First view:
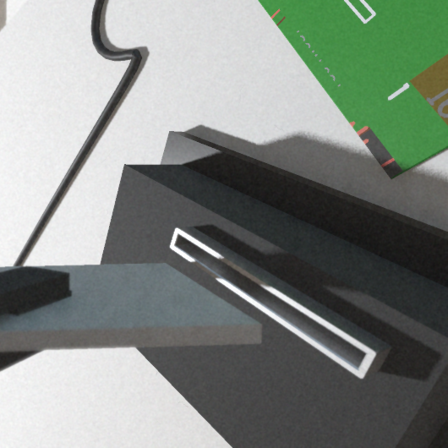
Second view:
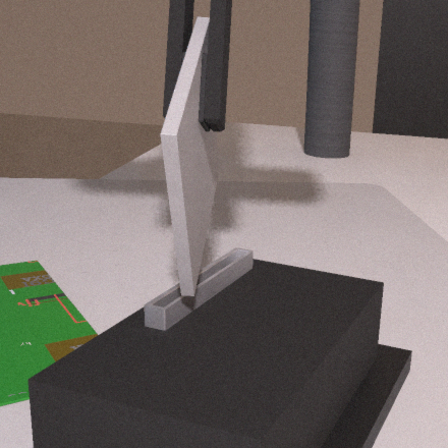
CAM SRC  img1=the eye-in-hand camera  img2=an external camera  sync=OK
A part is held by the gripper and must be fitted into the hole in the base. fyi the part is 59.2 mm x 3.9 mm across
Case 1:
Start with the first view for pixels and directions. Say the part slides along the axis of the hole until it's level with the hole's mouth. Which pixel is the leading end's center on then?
(244, 284)

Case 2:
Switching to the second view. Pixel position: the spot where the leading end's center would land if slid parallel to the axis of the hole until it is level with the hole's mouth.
(201, 276)

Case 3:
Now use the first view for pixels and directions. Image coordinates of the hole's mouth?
(251, 289)

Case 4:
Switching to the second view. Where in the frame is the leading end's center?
(201, 228)

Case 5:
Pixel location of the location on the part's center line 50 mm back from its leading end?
(190, 102)

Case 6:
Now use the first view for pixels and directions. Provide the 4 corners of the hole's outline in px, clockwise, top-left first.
(178, 234), (365, 353), (357, 368), (174, 245)

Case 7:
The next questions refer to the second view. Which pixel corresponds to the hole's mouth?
(204, 274)

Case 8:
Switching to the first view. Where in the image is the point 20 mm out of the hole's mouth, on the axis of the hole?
(202, 299)

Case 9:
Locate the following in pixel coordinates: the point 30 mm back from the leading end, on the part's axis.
(88, 296)

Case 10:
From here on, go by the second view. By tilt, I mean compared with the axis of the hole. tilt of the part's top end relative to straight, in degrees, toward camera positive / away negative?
+26.9°

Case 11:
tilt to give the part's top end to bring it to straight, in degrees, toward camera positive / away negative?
-26.9°

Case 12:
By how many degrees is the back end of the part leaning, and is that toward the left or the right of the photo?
3.7°, toward the left.

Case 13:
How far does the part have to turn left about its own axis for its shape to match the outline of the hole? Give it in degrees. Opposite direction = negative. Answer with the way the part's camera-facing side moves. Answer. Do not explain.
20.2

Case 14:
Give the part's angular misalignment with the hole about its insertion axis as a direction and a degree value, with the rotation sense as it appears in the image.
anticlockwise 20.2 deg

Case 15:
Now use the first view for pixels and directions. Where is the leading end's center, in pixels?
(202, 293)

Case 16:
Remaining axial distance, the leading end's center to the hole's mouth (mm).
17.4 mm

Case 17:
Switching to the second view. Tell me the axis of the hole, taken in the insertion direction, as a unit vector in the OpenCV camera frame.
[-0.07, 0.95, 0.31]

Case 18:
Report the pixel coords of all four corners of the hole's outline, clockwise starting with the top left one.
(151, 304), (237, 249), (248, 251), (163, 306)

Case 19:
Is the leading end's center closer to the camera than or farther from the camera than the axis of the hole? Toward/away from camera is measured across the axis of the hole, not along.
Closer

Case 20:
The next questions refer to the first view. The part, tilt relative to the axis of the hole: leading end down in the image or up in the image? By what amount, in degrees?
Down, 9.8°
